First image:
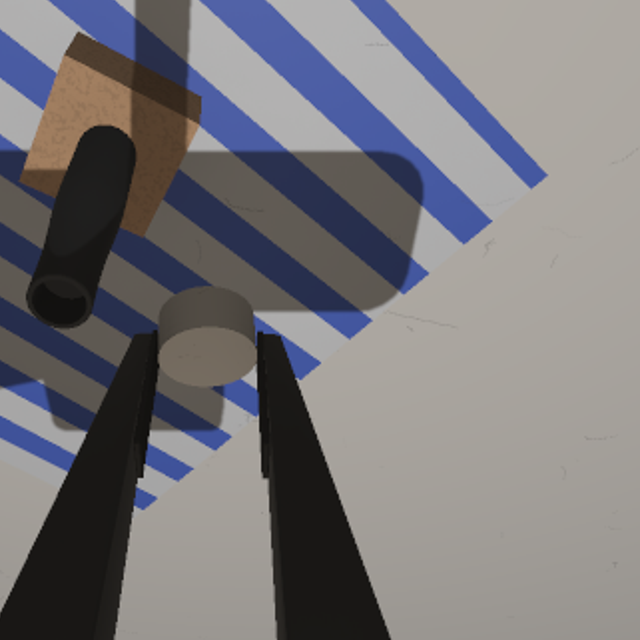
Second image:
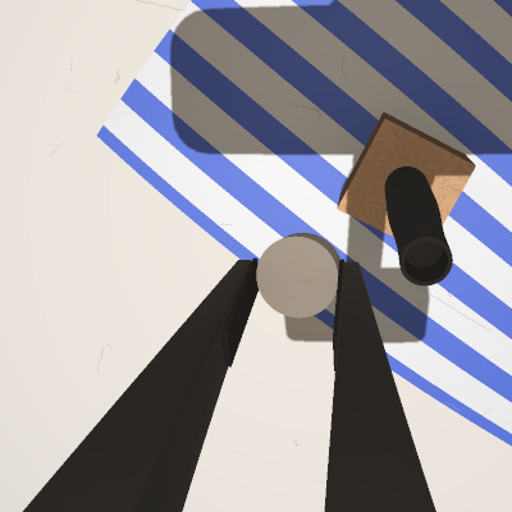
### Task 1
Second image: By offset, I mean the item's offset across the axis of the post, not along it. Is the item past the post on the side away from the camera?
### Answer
Yes

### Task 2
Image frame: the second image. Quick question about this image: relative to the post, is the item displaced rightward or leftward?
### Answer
It's displaced leftward.

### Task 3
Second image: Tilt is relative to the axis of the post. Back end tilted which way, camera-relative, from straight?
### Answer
Toward the camera.

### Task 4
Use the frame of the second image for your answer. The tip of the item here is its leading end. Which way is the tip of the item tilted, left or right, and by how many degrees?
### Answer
Right, 3 degrees

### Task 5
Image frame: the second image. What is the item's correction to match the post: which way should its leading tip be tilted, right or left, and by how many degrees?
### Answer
Left, 3 degrees
